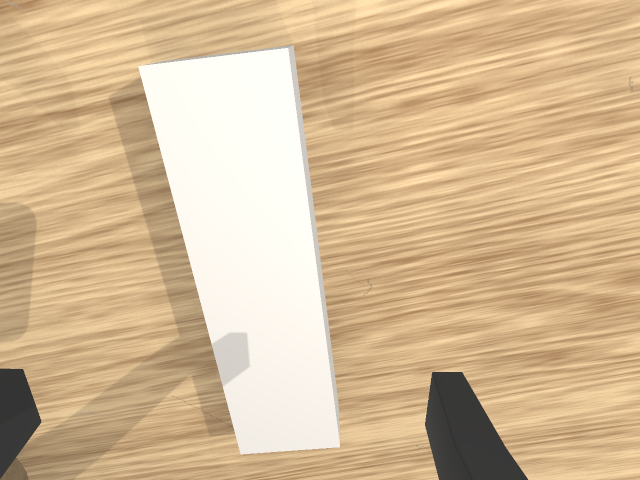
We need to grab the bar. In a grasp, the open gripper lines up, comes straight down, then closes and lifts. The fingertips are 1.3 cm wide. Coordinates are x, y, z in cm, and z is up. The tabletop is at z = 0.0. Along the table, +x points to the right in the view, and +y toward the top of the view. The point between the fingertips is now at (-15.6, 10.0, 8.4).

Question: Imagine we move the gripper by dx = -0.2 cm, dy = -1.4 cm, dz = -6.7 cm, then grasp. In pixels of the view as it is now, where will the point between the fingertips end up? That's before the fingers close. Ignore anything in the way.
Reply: (266, 281)

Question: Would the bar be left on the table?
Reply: No

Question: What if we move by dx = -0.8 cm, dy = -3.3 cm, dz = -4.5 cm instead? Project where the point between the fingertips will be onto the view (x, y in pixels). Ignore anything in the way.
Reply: (242, 372)
